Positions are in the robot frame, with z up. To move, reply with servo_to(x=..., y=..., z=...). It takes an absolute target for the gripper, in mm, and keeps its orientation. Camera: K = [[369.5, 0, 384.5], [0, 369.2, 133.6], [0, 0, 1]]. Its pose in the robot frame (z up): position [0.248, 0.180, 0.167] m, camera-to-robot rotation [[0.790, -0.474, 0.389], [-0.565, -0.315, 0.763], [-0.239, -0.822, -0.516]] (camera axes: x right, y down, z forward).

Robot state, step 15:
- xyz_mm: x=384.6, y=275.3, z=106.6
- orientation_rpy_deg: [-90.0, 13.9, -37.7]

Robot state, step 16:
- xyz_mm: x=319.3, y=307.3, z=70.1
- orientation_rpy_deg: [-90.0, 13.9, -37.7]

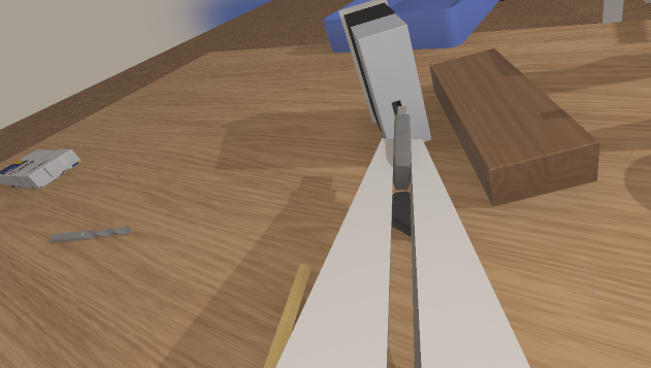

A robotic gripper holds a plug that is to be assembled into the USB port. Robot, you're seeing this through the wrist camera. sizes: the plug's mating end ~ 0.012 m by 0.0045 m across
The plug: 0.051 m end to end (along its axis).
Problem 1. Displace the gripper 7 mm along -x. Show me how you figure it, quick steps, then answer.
Now at x=319.3, y=307.3, z=70.1
Move by x=-7.0, y=0.0, z=0.0
x: 319.3 - 7.0 = 312.3
y: 307.3 + 0.0 = 307.3
z: 70.1 + 0.0 = 70.1
Answer: servo_to(x=312.3, y=307.3, z=70.1)
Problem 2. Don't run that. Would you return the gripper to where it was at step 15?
servo_to(x=384.6, y=275.3, z=106.6)
